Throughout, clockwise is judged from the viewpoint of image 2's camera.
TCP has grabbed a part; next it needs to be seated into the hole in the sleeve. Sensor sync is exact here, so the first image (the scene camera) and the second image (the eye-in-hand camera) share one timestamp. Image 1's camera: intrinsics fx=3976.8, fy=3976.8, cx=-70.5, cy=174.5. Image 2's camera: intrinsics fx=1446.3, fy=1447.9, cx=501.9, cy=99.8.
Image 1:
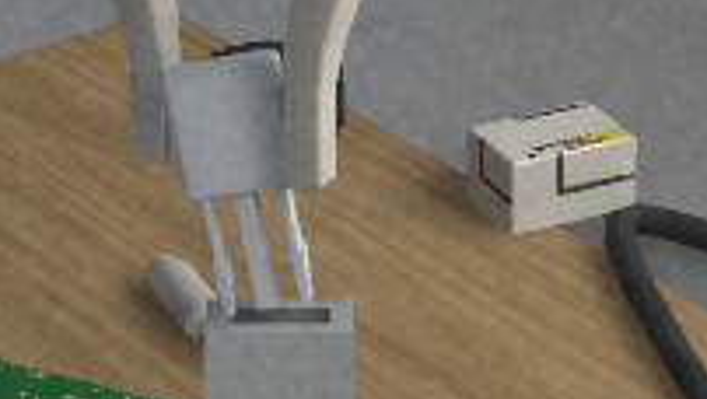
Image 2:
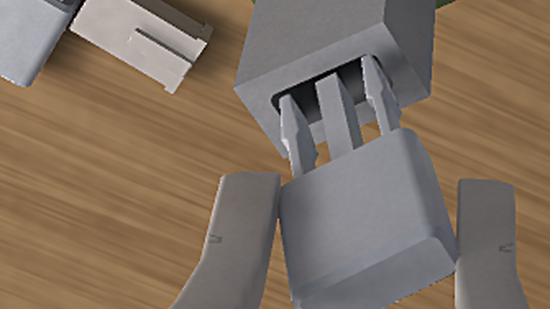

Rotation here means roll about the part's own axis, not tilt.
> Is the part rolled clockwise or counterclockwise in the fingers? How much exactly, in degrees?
Counterclockwise, 26°

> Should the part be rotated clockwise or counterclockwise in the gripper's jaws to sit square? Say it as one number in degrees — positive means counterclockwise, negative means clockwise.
-26
